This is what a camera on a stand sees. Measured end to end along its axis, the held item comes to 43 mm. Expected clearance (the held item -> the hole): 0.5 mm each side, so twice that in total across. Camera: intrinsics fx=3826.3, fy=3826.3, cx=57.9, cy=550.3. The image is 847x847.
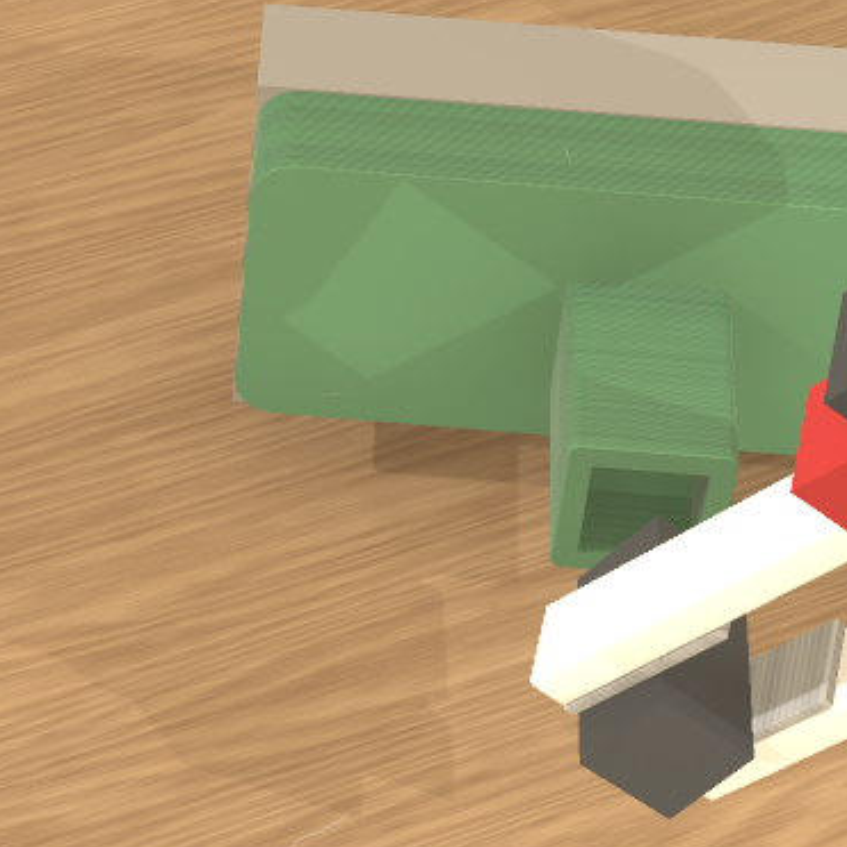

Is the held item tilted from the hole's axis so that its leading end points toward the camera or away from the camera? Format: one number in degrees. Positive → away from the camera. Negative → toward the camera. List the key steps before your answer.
If it were straight, the held item would be seen about 44° from end-on
It's seen about 44° from end-on
Its back end leans 44 - 44 = 0°
Answer: 0
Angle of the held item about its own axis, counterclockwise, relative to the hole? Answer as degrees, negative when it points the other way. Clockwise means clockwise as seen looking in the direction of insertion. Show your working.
Across its leading end, its midline runs from (617, 547) to (703, 603)
Matched to the hole, that would run from (602, 570) to (719, 580)
So it's rolled about 35° clockwise
Answer: -35
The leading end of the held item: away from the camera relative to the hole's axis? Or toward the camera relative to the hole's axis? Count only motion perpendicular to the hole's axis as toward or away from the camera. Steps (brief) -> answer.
Leading end at (660, 575), hole at (643, 514)
Gap along the axis ≈ 28.1 mm
Pushed straight in, it lands at (657, 464)
Its miss has a component of 49.6 px toward the camera
Scale that way ≈ 4.17 px/mm
Offset = 49.6 / 4.17 = 11.9 mm
Answer: toward
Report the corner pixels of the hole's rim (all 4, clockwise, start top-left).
(591, 466), (710, 476), (693, 561), (577, 551)
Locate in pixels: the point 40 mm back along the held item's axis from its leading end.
(666, 747)
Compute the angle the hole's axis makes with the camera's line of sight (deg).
43°
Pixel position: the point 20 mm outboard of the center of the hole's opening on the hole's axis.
(645, 593)
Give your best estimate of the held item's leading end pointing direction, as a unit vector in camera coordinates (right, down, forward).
[0.09, -0.69, 0.72]
